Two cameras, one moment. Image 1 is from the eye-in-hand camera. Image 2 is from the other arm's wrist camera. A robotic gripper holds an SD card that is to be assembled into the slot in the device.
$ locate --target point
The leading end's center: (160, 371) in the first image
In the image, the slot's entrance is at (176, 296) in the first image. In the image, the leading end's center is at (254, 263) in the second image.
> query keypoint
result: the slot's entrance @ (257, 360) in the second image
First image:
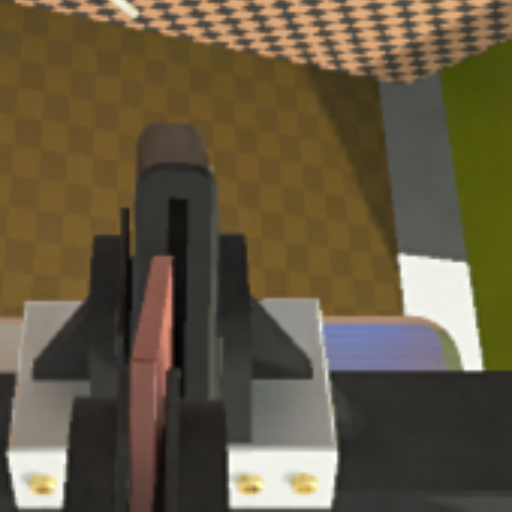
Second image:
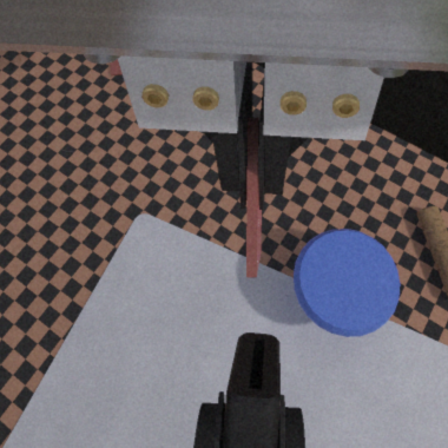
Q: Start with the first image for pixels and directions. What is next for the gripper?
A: Tilt the SD card's tail end 4° right, pivoting on its leading end. Shift the SD card 2.4 mm right and 1.0 mm closer to the camera. Then slide it straight in.
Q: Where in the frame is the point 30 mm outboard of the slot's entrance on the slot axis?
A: (184, 386)
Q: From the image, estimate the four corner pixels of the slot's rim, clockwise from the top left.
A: (168, 197), (188, 198), (184, 398), (164, 397)
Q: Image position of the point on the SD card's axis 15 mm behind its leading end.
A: (152, 430)
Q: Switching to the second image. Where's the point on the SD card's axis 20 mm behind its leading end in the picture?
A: (255, 175)
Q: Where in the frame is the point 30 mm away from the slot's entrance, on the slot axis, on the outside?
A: (267, 231)
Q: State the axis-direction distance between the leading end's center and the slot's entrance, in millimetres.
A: 22.5
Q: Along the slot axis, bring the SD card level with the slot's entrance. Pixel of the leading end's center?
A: (247, 362)
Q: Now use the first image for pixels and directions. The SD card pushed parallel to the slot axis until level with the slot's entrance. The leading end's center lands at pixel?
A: (158, 306)
